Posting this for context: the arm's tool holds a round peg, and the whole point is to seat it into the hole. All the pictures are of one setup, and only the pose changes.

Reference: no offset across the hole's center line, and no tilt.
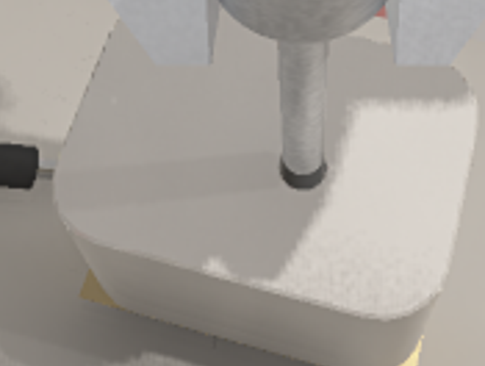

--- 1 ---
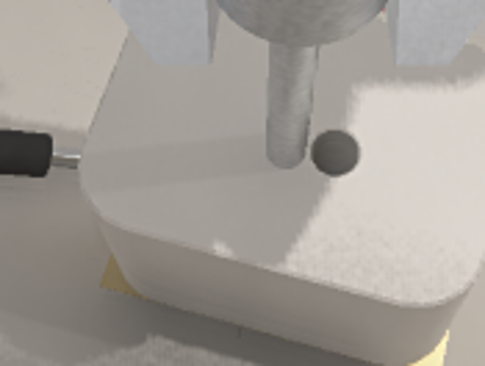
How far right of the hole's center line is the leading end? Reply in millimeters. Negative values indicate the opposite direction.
-6
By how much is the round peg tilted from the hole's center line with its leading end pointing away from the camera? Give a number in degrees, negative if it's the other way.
1
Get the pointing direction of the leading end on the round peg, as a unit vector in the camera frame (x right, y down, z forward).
[-0.04, 0.51, 0.86]

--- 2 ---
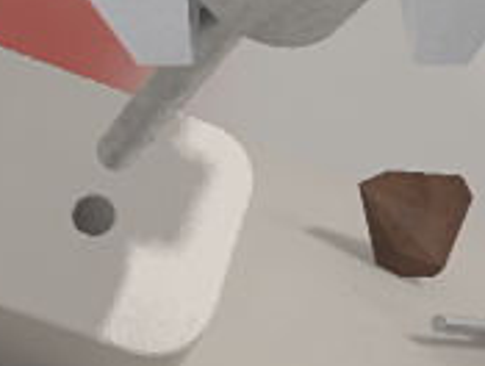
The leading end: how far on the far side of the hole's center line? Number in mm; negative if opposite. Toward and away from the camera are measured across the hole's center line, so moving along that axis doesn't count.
-3
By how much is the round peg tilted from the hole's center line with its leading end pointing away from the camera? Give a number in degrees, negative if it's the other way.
1
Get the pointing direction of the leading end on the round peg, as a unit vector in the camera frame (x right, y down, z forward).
[-0.43, 0.50, 0.76]

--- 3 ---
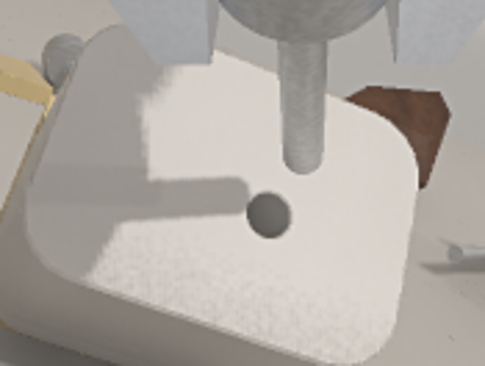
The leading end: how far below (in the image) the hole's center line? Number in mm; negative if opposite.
-4
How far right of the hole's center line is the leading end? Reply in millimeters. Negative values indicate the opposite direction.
0
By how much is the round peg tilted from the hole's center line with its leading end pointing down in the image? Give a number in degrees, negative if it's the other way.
2
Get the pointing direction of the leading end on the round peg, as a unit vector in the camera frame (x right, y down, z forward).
[0.00, 0.53, 0.85]

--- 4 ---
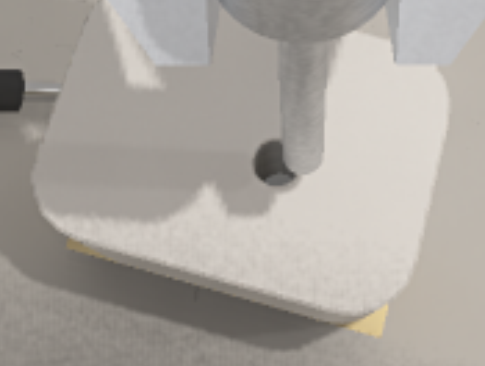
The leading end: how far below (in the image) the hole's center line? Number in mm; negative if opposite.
0
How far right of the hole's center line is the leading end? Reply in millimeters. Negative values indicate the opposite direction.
3
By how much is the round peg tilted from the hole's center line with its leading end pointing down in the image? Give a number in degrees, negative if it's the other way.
11
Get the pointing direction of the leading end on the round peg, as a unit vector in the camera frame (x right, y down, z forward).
[0.00, 0.53, 0.85]

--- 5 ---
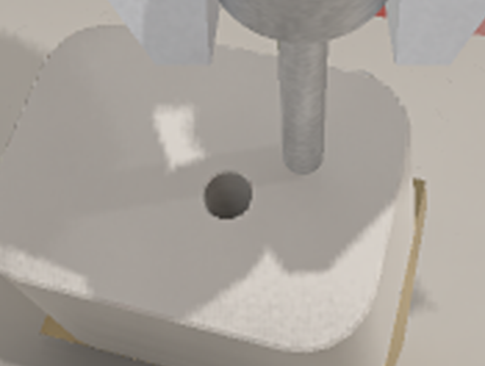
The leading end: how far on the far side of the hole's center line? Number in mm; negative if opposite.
1
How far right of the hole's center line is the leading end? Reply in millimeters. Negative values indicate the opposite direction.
11
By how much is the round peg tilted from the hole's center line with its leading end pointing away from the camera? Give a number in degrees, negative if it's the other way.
3
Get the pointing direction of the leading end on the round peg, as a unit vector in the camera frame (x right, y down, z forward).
[0.00, 0.53, 0.85]

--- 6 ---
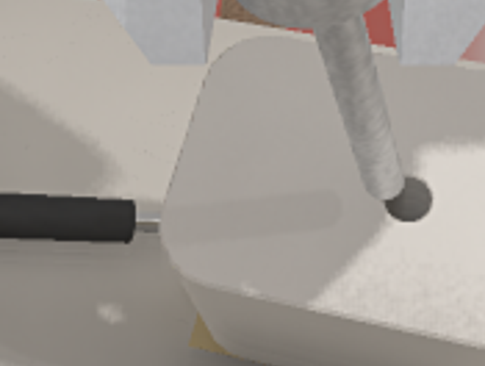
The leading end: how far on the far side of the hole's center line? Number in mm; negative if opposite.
0
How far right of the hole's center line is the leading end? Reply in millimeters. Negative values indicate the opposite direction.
-3
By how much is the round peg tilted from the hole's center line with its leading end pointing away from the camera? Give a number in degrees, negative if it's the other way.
-3
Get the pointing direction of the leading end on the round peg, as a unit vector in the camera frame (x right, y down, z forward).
[0.19, 0.60, 0.78]

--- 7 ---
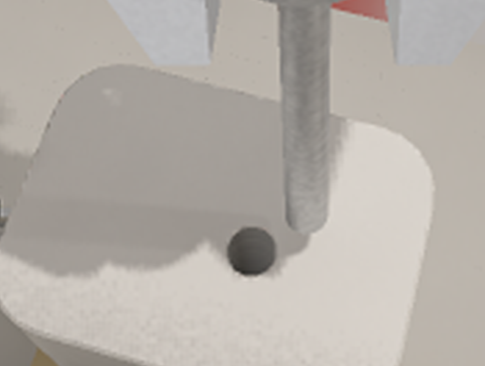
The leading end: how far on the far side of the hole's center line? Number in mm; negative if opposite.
2
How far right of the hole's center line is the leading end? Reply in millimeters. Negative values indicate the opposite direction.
7
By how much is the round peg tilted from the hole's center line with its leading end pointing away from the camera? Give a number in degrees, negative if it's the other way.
-14
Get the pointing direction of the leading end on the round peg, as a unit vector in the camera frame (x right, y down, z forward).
[0.01, 0.71, 0.71]
